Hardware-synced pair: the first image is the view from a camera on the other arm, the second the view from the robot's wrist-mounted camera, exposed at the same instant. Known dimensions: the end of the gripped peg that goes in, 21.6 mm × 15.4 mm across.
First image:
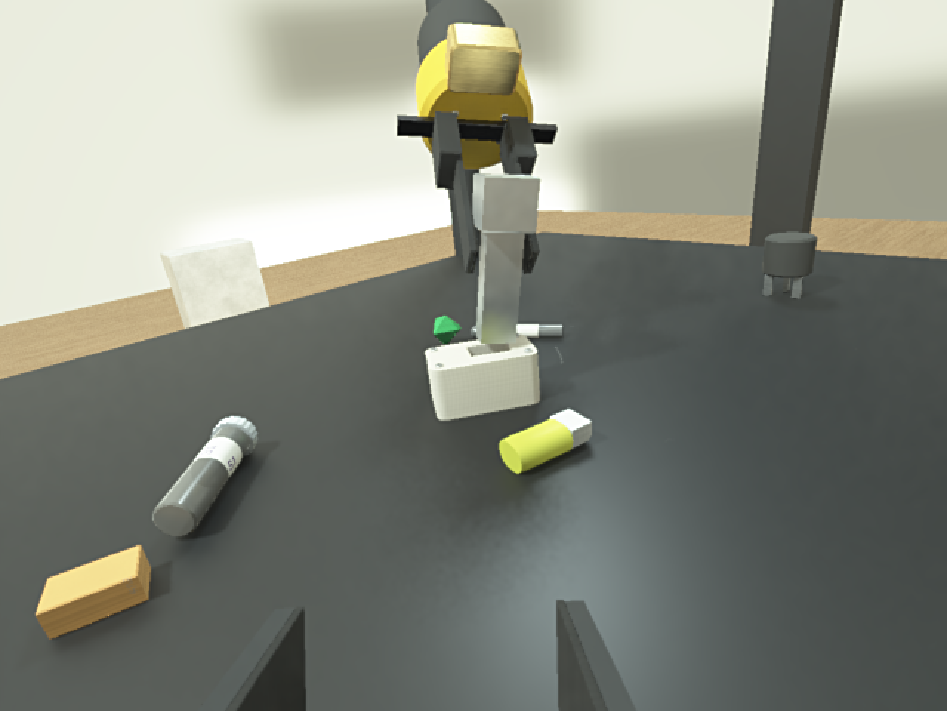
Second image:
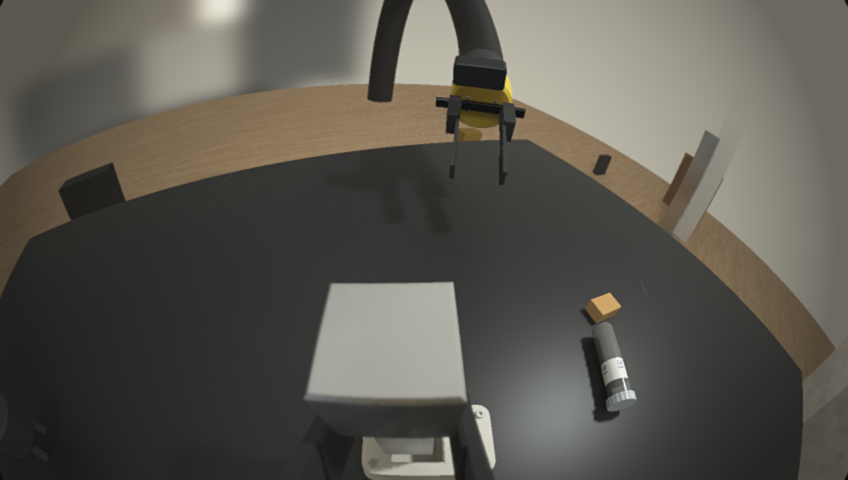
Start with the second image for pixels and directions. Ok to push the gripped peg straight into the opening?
Not yet. Swing the gripped peg's rear end 9 degrees to the right, pivoting on its tip. Move the gripped peg 4.9 mm to the right and 1.2 mm toward the bottom of the picture. Then guide it straight in.
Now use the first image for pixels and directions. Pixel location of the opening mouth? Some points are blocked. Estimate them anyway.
(488, 347)
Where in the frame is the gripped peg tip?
(495, 339)
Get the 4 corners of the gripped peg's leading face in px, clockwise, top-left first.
(476, 335), (509, 334), (516, 343), (481, 343)
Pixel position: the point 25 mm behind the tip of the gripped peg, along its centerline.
(498, 299)
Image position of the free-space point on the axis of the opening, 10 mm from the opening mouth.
(486, 332)
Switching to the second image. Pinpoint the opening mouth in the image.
(417, 444)
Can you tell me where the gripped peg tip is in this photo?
(408, 439)
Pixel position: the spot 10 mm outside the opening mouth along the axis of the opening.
(420, 440)
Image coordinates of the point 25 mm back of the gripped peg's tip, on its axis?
(405, 426)
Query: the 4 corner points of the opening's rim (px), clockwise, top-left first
(392, 426), (441, 427), (443, 461), (391, 461)
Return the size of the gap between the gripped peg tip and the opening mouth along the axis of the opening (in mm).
5.3
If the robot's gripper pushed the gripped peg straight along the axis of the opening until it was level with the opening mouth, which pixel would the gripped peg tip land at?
(407, 441)
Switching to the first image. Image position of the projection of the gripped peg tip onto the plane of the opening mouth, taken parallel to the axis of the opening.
(496, 347)
